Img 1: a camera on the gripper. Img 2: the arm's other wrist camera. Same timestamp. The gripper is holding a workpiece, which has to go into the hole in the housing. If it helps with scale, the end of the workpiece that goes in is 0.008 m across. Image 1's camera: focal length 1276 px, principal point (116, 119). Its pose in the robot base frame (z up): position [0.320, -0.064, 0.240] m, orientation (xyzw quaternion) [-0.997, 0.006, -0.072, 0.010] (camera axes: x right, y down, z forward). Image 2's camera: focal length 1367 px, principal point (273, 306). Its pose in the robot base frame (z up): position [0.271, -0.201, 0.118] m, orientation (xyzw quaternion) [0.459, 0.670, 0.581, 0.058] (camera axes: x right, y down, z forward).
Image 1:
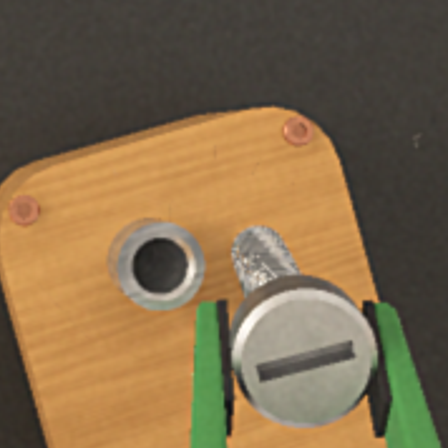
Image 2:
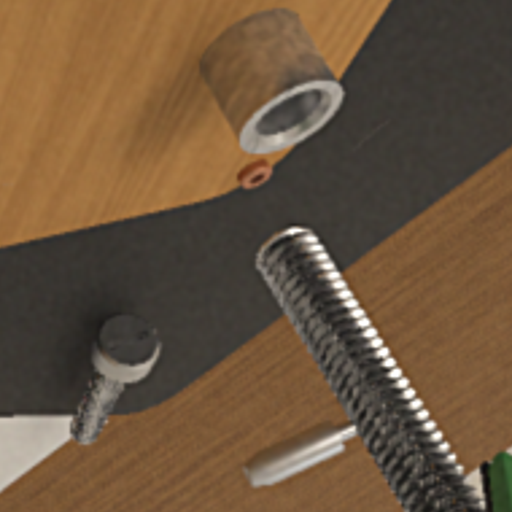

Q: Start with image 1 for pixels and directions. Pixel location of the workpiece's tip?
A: (257, 251)
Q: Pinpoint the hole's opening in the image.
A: (161, 266)
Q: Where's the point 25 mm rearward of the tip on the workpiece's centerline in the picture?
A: (277, 295)
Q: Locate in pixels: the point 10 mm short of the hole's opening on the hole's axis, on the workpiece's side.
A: (173, 273)
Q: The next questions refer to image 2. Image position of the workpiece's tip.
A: (284, 247)
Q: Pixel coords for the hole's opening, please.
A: (291, 118)
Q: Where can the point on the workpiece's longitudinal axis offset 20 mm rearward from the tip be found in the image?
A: (363, 375)
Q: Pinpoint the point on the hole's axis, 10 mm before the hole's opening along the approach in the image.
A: (332, 187)
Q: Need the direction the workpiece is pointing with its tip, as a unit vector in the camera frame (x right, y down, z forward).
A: [-0.44, -0.74, 0.51]
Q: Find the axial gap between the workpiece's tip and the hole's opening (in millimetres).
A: 9.8 mm
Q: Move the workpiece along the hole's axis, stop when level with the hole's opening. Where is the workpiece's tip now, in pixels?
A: (247, 182)
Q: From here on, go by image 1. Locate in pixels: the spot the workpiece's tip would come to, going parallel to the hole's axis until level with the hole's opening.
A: (241, 245)
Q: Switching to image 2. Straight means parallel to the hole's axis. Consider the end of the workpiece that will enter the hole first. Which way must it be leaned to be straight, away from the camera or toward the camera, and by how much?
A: Toward the camera, 12°
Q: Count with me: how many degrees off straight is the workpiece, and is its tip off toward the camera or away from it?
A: 12 degrees, away from the camera.
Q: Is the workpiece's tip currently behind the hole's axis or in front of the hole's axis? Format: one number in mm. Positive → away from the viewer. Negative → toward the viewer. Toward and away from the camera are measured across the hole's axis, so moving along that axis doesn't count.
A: +9.7
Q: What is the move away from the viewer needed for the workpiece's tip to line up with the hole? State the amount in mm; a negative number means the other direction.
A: -9.7
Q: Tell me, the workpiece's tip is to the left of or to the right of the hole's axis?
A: Left
